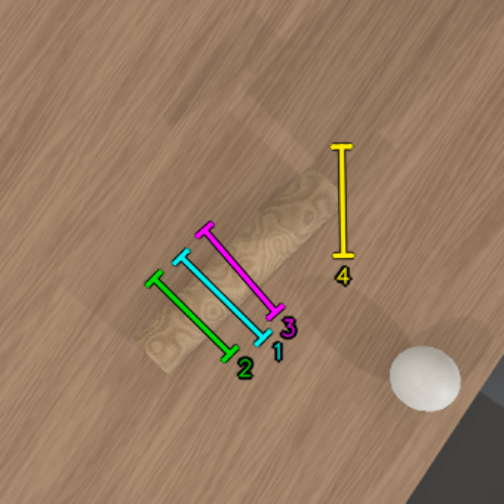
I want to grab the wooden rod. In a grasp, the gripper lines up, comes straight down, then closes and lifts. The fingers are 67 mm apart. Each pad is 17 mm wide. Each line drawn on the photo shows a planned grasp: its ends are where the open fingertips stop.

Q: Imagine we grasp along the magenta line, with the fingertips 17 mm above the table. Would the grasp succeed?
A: Yes
